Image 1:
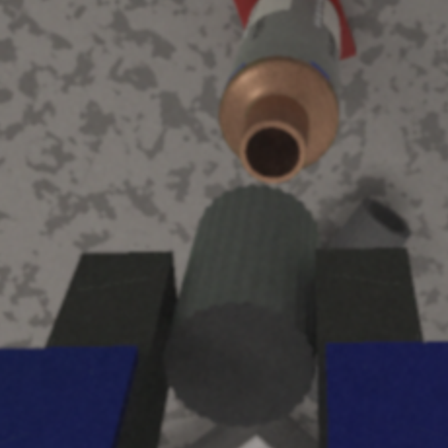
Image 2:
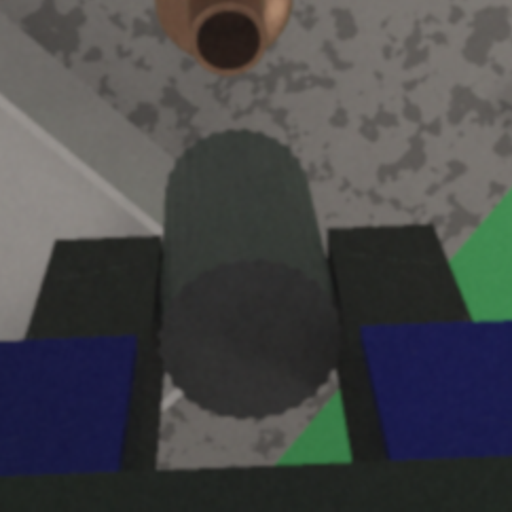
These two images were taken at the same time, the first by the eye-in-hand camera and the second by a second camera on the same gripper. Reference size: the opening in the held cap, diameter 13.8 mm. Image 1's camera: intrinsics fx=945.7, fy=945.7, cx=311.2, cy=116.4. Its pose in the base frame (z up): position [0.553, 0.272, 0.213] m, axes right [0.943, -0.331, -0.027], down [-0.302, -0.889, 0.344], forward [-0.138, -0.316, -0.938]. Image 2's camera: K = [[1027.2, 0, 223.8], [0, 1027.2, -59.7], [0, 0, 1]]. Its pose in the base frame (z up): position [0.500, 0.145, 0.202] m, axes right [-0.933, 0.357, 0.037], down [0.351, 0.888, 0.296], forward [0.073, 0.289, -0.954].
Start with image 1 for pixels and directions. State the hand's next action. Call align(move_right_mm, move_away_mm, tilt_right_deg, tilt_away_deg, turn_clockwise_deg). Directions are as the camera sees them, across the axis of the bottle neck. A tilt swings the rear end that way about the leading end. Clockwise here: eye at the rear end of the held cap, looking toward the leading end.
align(-0.1, 3.6, -1, -3, 0)
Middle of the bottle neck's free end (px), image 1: (272, 152)
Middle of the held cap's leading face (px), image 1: (258, 239)
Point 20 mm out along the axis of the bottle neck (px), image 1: (265, 196)
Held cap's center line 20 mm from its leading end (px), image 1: (246, 316)
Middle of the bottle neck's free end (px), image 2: (228, 40)
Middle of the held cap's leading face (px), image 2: (237, 195)
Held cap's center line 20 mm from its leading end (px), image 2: (245, 283)
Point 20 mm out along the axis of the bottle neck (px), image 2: (233, 92)
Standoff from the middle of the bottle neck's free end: 43.0 mm
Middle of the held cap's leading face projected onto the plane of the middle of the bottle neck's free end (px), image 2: (224, 60)
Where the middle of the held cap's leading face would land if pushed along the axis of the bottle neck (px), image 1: (276, 136)

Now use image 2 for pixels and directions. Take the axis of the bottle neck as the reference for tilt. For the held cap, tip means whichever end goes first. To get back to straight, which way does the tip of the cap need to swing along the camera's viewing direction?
Toward the camera

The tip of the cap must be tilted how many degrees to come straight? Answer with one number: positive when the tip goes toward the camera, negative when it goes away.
+3°
